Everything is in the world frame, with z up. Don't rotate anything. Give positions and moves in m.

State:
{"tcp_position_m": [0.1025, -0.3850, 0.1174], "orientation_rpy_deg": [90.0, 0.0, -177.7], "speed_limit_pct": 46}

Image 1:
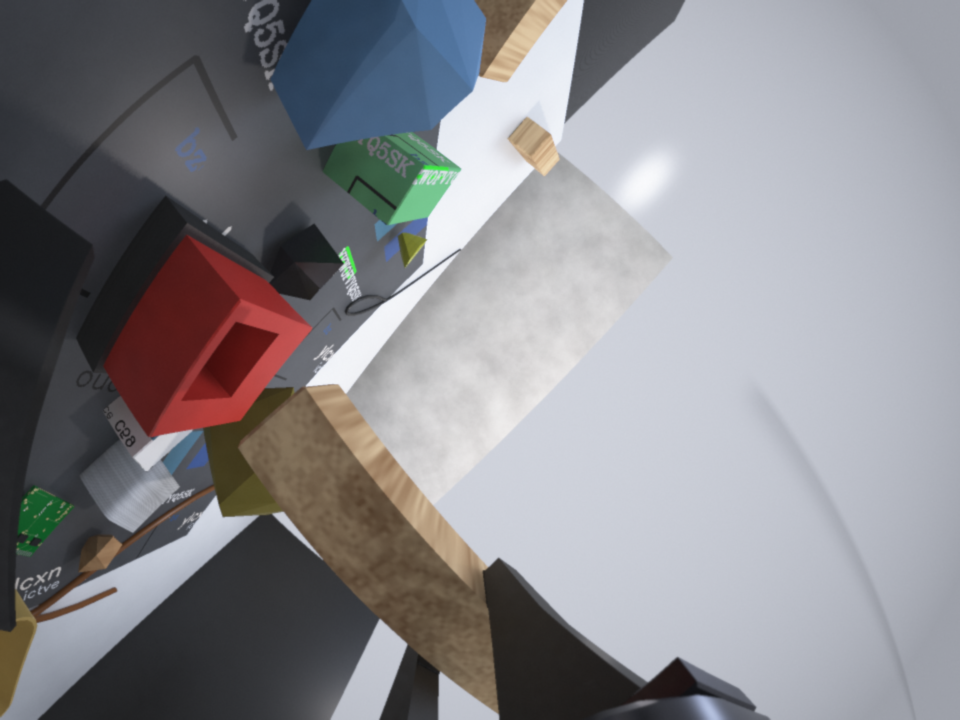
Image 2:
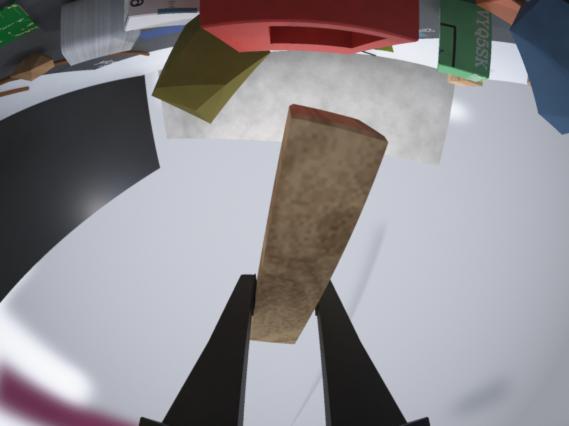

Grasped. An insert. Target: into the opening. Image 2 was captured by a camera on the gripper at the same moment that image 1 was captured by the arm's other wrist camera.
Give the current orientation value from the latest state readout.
[90.0, 0.0, -177.7]

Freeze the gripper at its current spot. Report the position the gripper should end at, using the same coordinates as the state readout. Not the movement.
[0.1025, -0.3850, 0.1174]
